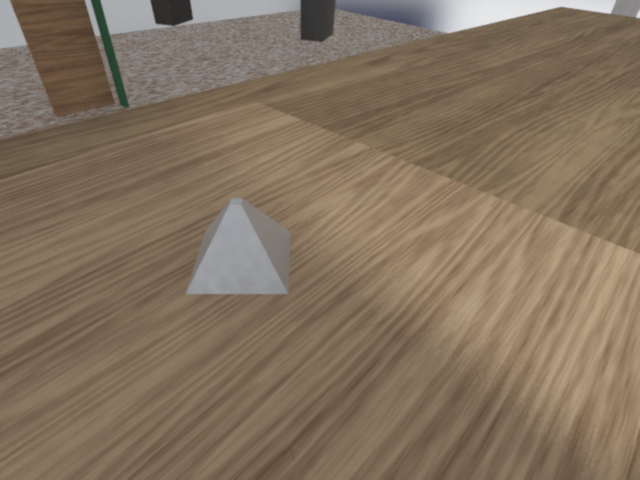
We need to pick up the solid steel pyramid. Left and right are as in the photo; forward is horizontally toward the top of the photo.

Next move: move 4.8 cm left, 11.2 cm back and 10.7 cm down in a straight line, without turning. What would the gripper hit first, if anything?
The table
